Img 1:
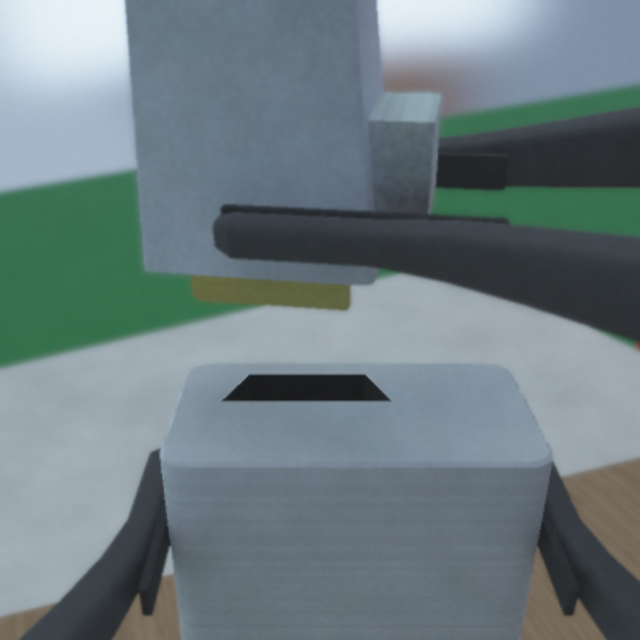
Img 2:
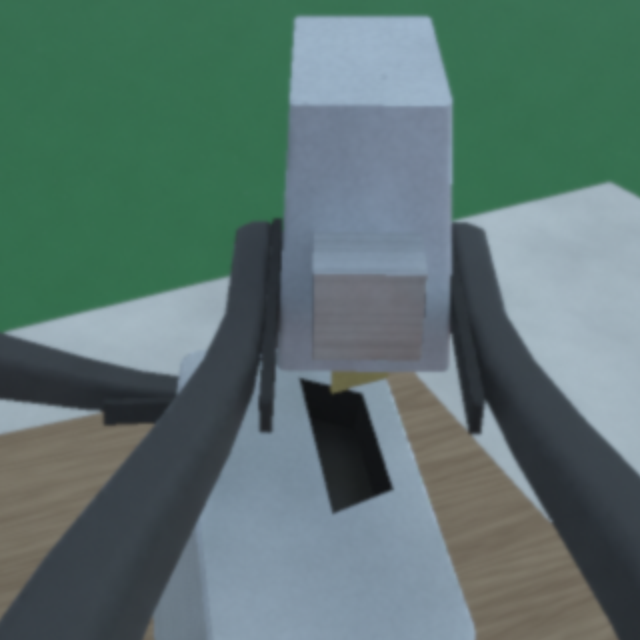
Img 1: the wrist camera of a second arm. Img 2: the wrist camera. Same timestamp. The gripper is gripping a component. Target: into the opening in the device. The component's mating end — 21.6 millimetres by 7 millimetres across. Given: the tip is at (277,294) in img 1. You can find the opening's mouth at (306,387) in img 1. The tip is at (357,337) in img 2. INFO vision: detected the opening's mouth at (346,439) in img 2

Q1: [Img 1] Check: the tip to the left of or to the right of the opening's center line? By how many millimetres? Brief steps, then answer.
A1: Tip at (277,294), opening at (306,387)
Gap along the axis ≈ 14.3 mm
Pushed straight in, it lands at (279,387)
Its miss has a component of 27.3 px to the left
Scale that way ≈ 6.83 px/mm
Offset = 27.3 / 6.83 = 4.0 mm
So: 4.0 mm left
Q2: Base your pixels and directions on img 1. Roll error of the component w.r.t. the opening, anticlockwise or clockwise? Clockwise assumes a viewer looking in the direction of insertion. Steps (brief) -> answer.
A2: Across its tip, its midline runs from (208,289) to (347,298)
Matched to the opening, that would run from (205,296) to (348,292)
So it's rolled about 11° clockwise
So: Clockwise
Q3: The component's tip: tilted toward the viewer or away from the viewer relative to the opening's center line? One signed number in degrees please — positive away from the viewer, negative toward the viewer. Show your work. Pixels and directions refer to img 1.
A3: If it were straight, the component would be seen about 70° from end-on
It's seen about 62° from end-on
Its back end leans 70 - 62 = 8° toward the viewer, so its tip points away from the viewer
So: 8
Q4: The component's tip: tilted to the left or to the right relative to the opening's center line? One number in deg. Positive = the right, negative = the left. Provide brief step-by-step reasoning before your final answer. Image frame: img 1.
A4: Tip at (277,294)
30 mm back along its center line: (260,55)
If it were straight, that would be at (270,49)
The difference has a component of 9.4 px to the left
At about 8.7 px/mm, that's 9.4 / 8.7 = 1.1 mm
Its back end leans asin(1.1 / 30) = 2° that way, so its tip points to the right
So: 2
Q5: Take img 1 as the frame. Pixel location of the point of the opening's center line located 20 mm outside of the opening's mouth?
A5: (305,252)
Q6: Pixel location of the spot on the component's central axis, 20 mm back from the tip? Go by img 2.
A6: (361,205)
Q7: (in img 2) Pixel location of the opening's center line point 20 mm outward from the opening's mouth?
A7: (374,323)
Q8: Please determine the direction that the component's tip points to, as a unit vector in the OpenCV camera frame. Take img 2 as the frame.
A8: [0.01, 0.85, 0.52]
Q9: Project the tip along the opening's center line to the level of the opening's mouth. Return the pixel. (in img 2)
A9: (338,417)
